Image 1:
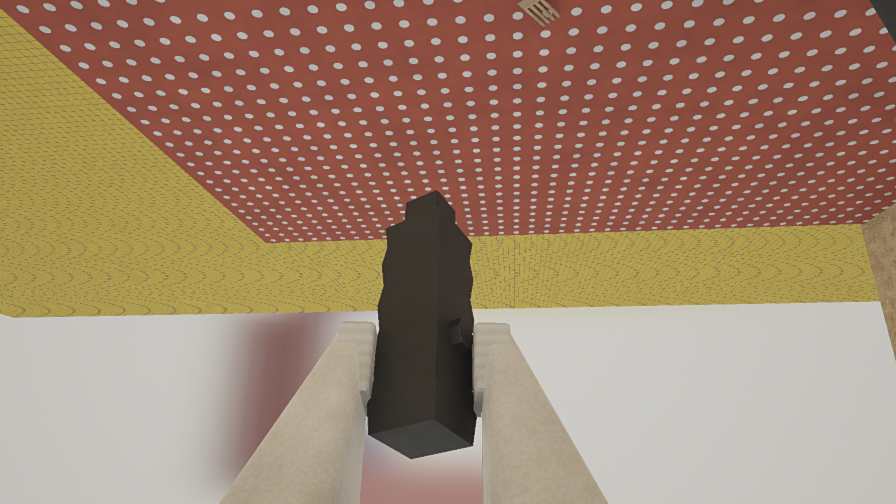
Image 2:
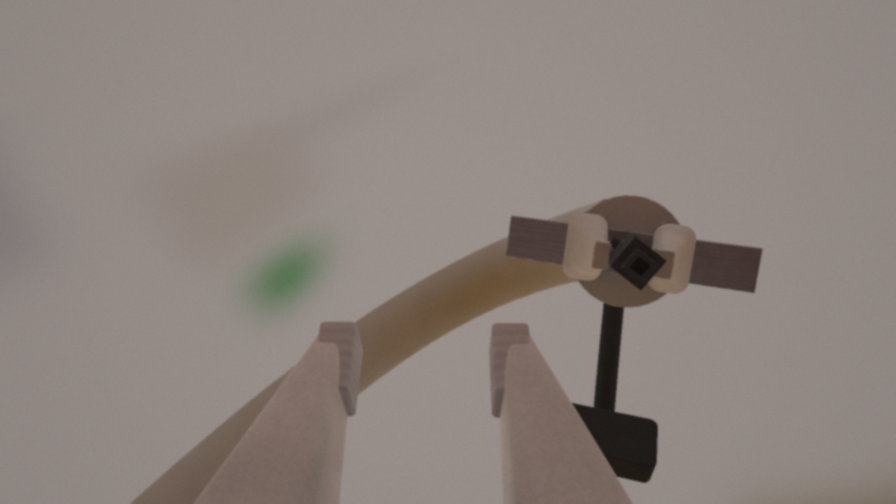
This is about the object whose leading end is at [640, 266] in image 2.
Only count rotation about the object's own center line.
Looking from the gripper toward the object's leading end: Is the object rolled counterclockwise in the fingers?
yes
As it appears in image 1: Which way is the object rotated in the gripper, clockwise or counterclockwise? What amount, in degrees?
counterclockwise, 31°
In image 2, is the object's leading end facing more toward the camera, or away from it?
toward
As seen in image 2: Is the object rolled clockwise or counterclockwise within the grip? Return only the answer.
clockwise
